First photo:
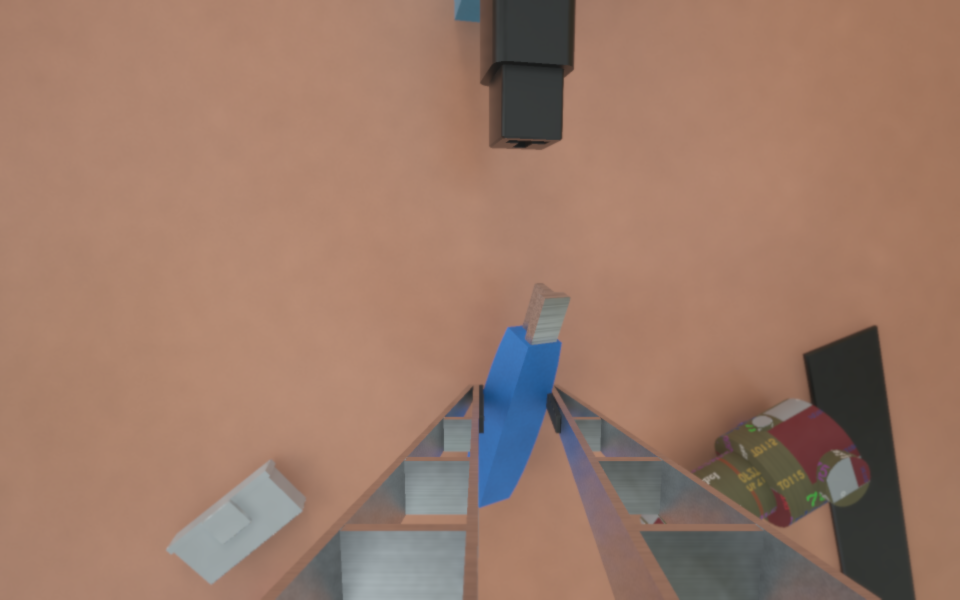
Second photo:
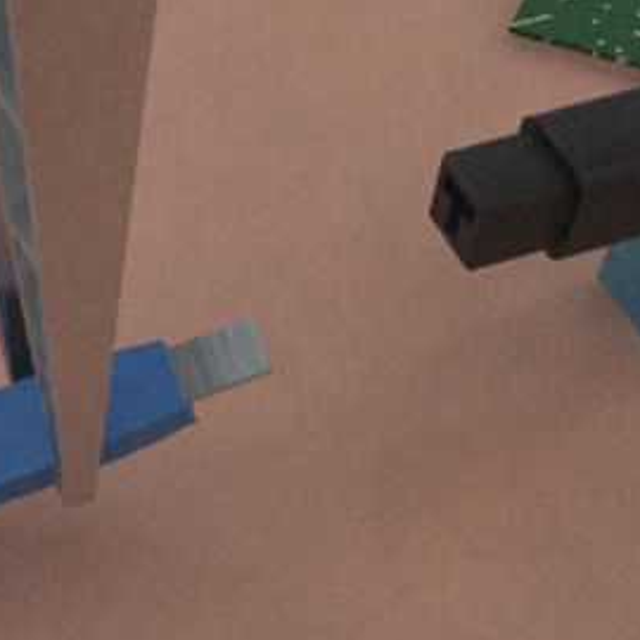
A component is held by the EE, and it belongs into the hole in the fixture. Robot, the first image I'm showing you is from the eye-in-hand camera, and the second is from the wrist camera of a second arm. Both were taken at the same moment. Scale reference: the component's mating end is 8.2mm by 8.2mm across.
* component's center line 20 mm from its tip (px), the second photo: (135, 397)
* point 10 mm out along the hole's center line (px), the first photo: (523, 191)
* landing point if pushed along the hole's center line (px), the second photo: (474, 290)
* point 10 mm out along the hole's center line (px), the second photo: (392, 230)
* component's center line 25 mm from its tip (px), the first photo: (523, 372)
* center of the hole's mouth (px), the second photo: (455, 213)
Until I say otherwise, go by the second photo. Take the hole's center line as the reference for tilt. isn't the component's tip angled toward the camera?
yes
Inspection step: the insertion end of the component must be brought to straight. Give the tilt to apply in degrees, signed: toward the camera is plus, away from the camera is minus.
-21°
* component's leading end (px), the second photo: (265, 349)
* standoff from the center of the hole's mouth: 33.3 mm
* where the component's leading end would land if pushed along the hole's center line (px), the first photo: (551, 151)
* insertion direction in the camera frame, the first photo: [0.00, -0.99, -0.15]
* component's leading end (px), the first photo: (548, 290)
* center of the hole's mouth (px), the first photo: (524, 144)
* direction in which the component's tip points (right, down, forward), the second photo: [0.91, -0.34, -0.22]
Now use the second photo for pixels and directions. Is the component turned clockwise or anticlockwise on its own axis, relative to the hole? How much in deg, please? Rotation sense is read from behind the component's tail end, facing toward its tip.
20° clockwise
